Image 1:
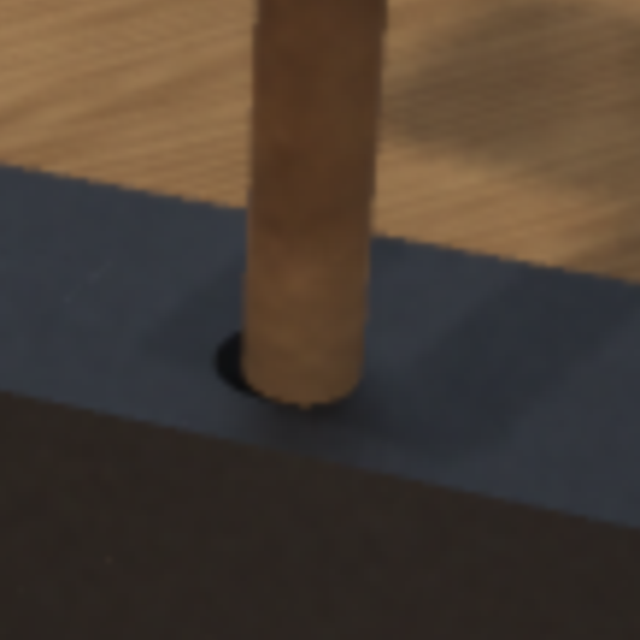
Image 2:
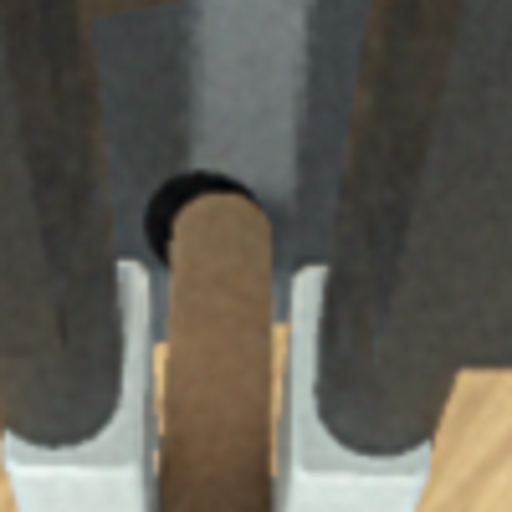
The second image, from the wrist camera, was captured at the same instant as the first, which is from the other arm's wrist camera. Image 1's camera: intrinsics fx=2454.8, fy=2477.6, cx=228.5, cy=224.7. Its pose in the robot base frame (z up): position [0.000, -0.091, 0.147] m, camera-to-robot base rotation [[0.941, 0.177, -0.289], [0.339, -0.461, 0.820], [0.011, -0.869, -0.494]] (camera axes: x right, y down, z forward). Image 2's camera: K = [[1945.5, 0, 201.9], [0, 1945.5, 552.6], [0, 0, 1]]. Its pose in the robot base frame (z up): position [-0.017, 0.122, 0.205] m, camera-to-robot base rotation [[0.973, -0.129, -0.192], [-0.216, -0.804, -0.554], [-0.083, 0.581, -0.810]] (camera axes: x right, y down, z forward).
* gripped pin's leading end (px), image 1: [302, 366]
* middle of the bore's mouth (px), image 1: [287, 361]
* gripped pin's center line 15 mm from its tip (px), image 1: [311, 190]
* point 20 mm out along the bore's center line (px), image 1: [294, 111]
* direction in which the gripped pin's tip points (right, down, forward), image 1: [-0.03, 0.82, 0.57]
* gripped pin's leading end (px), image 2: [222, 237]
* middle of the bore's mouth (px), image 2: [204, 226]
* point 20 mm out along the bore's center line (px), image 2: [183, 339]
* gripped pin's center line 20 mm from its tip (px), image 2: [218, 366]
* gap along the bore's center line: 1 mm
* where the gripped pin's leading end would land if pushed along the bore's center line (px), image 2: [222, 234]
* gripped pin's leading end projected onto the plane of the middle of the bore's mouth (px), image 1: [301, 372]
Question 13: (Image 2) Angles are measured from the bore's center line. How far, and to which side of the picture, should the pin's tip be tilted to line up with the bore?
4° to the right
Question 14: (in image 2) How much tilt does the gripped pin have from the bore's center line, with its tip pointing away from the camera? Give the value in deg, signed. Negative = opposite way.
-3
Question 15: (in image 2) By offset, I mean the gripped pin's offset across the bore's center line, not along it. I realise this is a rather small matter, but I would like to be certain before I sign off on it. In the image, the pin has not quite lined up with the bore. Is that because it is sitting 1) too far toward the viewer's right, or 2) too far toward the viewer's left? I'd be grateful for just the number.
1
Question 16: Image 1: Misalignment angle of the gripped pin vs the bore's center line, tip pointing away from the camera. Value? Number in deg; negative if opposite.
5
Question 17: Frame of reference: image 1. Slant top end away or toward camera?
away
